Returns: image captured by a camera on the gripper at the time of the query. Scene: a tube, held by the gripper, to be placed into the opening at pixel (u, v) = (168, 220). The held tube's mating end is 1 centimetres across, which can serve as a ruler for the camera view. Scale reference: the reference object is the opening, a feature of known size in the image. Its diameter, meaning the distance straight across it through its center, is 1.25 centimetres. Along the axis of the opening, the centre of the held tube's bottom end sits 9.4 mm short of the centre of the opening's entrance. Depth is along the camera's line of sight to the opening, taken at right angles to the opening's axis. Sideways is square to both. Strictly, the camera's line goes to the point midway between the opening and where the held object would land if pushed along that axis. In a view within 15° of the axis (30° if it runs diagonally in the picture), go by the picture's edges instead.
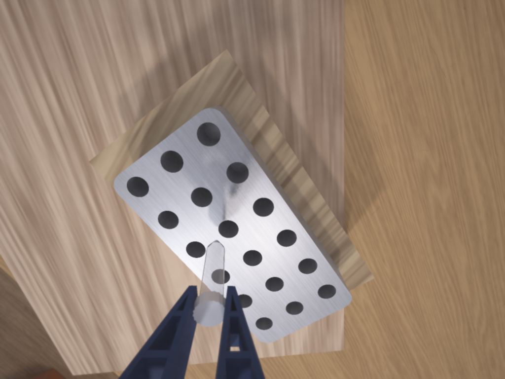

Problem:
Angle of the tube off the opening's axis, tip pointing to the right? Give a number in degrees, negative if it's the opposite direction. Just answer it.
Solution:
-4
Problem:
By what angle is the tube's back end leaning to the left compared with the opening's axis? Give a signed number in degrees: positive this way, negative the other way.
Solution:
-4
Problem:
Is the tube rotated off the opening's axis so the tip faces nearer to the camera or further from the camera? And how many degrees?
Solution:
further, 4°
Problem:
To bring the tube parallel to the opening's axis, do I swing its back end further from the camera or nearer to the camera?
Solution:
further
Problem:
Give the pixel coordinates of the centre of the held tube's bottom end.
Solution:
(216, 241)
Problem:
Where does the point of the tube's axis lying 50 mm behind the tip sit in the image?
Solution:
(210, 309)
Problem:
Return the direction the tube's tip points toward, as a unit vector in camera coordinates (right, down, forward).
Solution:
[-0.09, -0.32, 0.94]
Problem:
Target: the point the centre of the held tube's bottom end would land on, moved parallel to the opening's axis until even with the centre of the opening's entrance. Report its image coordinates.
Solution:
(218, 233)
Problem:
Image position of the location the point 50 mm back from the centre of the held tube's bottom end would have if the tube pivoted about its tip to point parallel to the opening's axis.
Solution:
(198, 314)
